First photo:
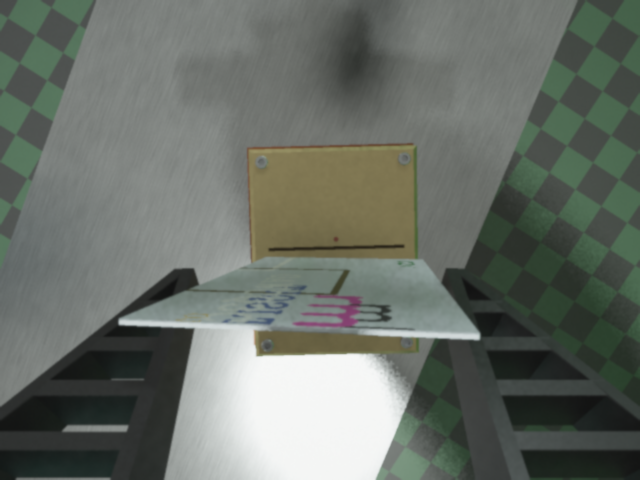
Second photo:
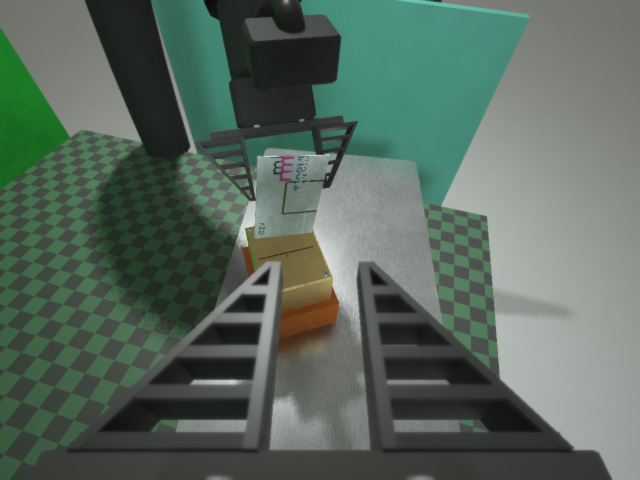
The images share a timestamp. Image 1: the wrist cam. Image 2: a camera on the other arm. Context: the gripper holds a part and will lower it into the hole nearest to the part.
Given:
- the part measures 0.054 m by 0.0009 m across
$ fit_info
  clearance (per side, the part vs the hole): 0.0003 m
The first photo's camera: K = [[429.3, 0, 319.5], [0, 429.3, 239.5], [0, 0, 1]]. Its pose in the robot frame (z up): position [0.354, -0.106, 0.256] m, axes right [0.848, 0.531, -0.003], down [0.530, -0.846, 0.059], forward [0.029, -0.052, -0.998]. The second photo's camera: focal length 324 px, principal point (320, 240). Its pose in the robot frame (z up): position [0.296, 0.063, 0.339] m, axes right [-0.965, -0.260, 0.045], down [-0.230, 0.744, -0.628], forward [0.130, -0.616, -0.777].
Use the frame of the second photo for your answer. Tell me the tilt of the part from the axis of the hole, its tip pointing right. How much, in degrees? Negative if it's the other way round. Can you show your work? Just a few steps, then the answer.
Tip at (283, 235)
50 mm back along its center line: (289, 193)
If it were straight, that would be at (281, 195)
The difference has a component of 8.6 px right
At about 1.25 px/mm, that's 8.6 / 1.25 = 6.9 mm
Its back end leans asin(6.9 / 50) = 8° that way, so its tip points left
=> -8
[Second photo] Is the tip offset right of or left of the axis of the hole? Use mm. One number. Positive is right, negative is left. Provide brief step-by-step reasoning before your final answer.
Tip at (283, 235), hole at (286, 252)
Gap along the axis ≈ 24.4 mm
Pushed straight in, it lands at (284, 251)
Its miss has a component of 1.7 px left
Scale that way ≈ 1.03 px/mm
Offset = 1.7 / 1.03 = 1.7 mm
=> -1.7
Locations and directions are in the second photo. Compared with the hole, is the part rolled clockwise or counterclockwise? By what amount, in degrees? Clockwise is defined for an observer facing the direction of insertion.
1° clockwise
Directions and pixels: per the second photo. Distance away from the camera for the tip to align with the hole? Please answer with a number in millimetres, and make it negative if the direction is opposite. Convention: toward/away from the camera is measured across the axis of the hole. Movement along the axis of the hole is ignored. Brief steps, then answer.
Tip at (283, 235), hole at (286, 252)
Gap along the axis ≈ 24.4 mm
Pushed straight in, it lands at (284, 251)
Its miss has a component of 1.5 px away from the camera
Scale that way ≈ 0.82 px/mm
Offset = 1.5 / 0.82 = 1.8 mm
=> -1.8
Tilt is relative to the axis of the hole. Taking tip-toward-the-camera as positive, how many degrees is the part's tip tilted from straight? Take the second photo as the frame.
2 degrees
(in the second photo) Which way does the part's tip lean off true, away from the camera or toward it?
Toward
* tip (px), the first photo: (342, 259)
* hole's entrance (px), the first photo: (336, 247)
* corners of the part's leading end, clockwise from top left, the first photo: (270, 256), (418, 259), (418, 261), (270, 259)
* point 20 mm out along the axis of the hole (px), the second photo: (285, 239)
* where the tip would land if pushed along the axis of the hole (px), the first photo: (339, 253)
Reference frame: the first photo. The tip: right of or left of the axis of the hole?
right
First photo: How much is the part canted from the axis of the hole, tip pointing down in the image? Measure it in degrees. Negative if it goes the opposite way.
-1
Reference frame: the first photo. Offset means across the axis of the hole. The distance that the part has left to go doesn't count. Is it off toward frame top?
No
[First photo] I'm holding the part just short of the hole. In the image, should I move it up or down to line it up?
up
